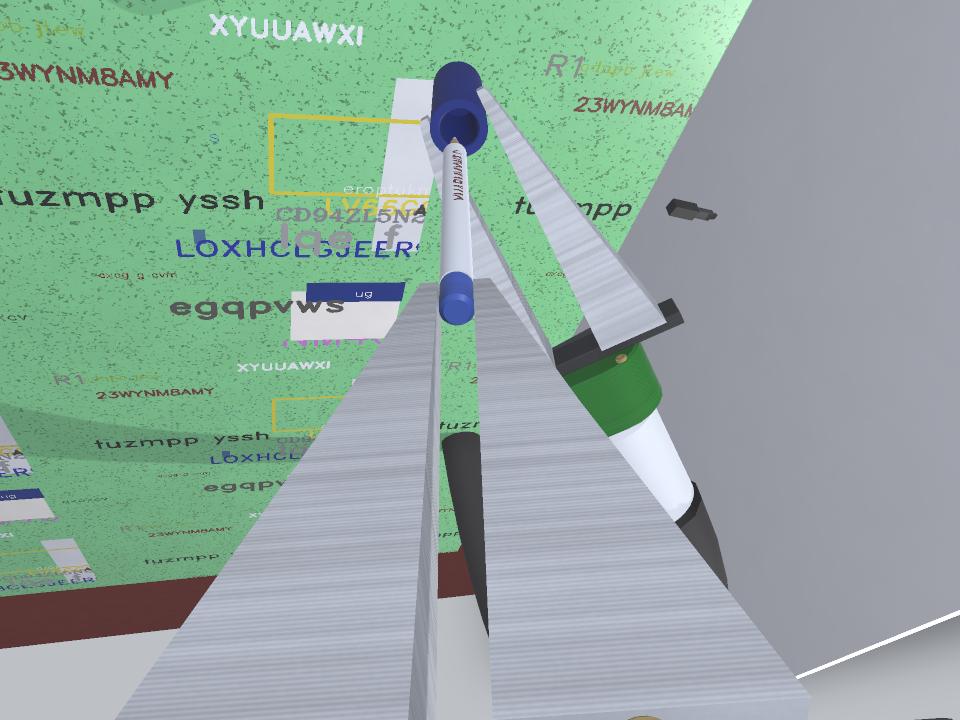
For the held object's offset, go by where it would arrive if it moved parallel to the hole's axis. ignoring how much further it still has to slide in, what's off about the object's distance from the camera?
it's too far
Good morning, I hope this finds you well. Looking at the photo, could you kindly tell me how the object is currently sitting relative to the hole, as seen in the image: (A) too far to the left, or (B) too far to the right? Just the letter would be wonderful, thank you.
A
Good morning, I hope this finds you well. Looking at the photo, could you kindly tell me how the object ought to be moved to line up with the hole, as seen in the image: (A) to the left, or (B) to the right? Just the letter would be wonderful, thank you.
B
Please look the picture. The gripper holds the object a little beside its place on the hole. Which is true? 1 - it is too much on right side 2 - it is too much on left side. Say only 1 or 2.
2
